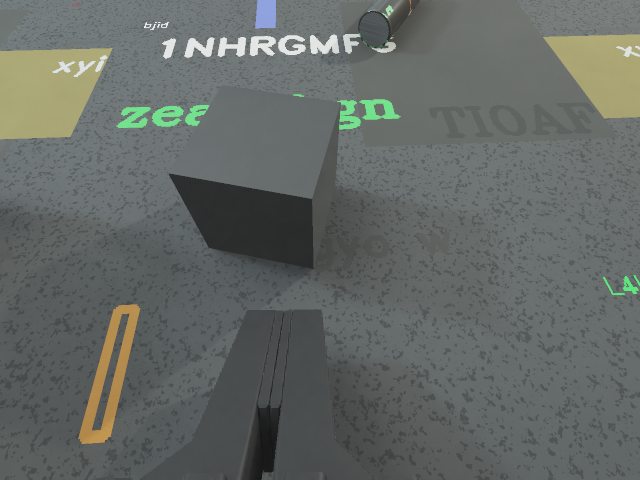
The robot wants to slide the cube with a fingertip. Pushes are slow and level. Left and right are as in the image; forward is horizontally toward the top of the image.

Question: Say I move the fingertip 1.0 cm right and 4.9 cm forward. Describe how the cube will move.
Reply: It slides, and turns counterclockwise by about 30° (seen from above).
